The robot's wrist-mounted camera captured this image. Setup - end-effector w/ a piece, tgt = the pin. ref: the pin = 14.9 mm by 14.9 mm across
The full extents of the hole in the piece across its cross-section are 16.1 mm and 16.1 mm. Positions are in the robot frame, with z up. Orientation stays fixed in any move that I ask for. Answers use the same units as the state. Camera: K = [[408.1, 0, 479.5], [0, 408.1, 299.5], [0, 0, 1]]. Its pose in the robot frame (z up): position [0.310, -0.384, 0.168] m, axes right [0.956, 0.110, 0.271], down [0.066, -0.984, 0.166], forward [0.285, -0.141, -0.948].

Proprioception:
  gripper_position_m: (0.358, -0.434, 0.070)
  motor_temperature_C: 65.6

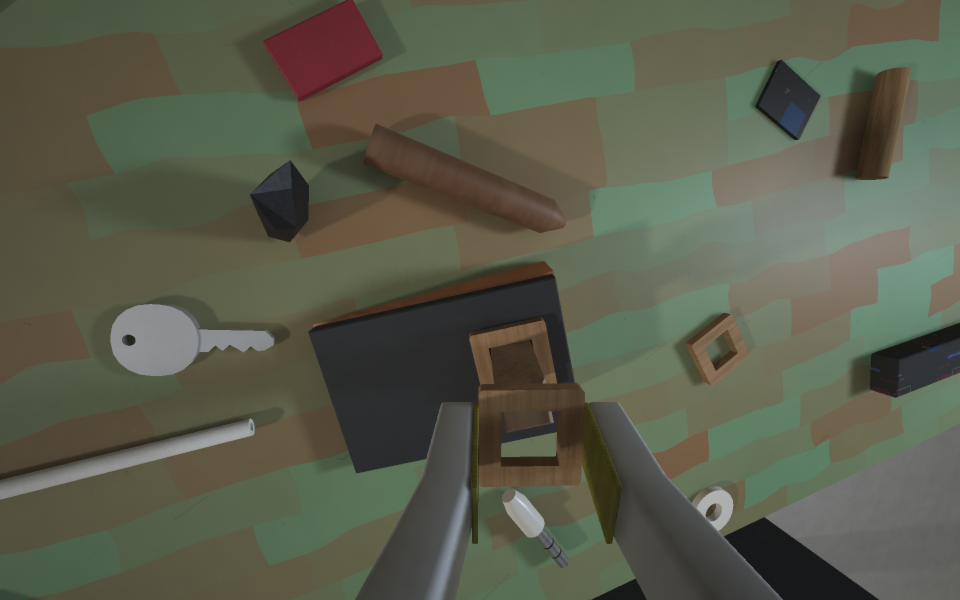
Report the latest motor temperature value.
65.6 C
